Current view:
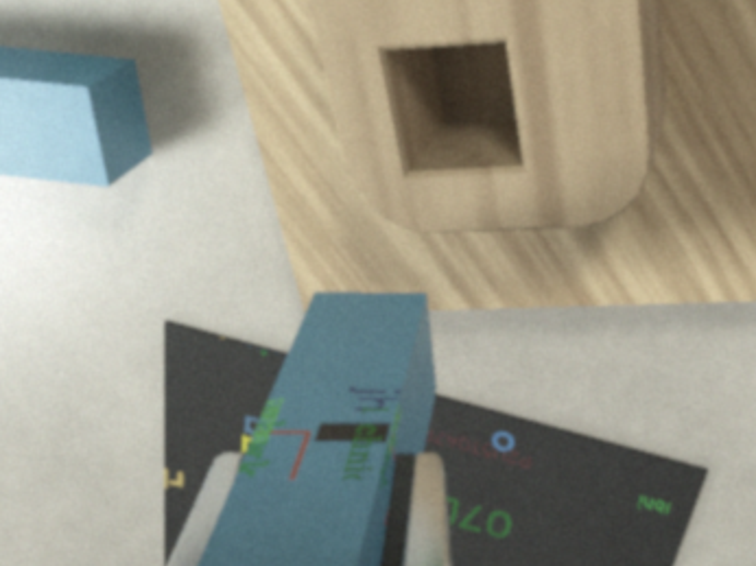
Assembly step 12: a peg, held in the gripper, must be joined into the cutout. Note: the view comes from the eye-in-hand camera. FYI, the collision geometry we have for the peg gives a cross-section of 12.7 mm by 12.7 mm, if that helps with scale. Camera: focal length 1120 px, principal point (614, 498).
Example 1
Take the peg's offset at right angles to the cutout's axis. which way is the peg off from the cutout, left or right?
left
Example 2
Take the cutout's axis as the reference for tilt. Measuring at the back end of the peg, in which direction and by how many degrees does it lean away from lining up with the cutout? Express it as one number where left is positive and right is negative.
-8°
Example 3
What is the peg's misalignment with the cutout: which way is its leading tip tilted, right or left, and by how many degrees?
Left, 8 degrees
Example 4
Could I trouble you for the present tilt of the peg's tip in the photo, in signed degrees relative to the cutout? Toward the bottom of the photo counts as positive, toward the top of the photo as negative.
-2°
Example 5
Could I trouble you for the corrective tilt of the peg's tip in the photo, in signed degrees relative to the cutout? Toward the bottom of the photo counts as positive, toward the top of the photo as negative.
+2°
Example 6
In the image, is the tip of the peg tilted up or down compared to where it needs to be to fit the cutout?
up
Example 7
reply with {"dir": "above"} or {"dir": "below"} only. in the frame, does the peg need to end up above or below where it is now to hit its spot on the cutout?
{"dir": "above"}
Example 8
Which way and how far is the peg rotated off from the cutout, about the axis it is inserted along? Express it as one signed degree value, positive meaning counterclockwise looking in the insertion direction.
-6°
